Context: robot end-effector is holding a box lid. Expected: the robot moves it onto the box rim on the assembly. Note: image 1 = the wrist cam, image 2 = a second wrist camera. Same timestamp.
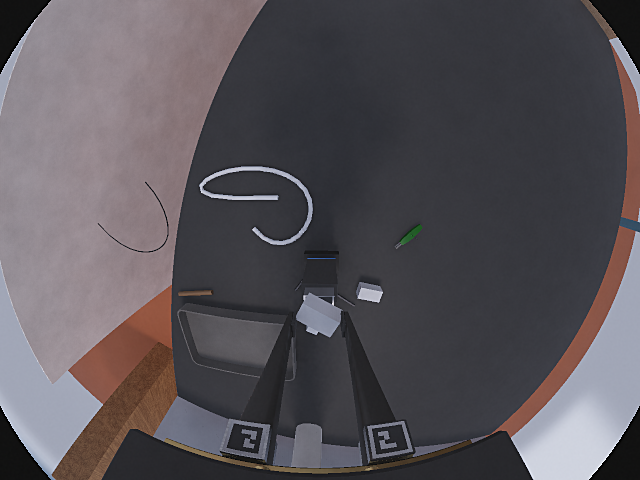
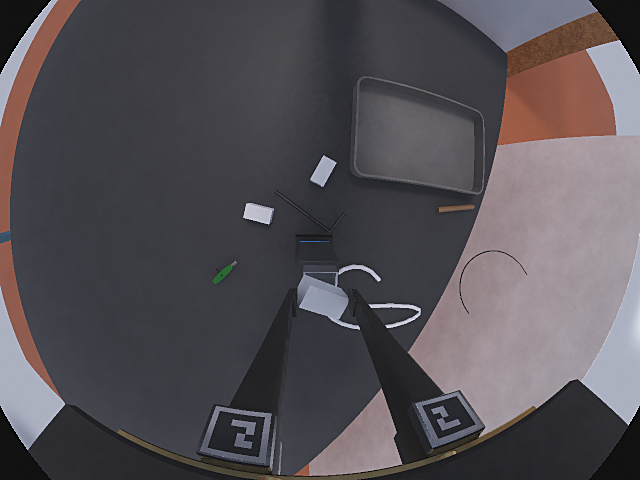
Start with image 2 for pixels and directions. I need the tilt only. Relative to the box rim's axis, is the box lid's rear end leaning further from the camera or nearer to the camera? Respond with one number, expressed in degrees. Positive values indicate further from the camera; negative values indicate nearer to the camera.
3
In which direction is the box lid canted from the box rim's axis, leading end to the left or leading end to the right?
left
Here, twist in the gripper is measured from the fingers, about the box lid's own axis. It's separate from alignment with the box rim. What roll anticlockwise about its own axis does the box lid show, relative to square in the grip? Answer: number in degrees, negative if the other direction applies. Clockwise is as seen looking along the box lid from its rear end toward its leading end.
-26
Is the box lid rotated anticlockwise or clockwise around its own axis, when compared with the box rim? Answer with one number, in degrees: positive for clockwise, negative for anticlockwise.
25
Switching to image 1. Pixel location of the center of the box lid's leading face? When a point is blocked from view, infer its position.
[322, 308]
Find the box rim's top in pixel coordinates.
[318, 301]
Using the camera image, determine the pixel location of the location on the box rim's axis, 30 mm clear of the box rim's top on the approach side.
[317, 322]
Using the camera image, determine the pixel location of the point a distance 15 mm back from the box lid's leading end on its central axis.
[317, 319]
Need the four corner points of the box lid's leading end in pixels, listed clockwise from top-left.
[309, 292], [343, 310], [334, 324], [301, 307]
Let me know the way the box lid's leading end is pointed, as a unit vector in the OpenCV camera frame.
[0.23, -0.23, 0.95]
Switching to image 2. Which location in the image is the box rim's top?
[320, 279]
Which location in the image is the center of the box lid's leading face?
[317, 291]
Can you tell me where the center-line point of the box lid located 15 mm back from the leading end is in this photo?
[324, 301]
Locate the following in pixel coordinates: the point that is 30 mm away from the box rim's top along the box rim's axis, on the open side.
[324, 297]
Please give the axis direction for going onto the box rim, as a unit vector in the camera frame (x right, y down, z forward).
[-0.08, -0.22, 0.97]
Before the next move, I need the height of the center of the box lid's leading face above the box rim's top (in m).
0.0151 m
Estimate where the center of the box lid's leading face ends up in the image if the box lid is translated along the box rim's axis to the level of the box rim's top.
[316, 282]
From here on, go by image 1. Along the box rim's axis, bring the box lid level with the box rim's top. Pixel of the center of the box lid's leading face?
[322, 299]
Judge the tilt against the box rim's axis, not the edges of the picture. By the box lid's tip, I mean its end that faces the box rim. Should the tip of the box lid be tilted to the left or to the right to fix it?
The tip should be tilted to the left.
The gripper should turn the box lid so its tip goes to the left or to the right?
So the tip goes to the left.
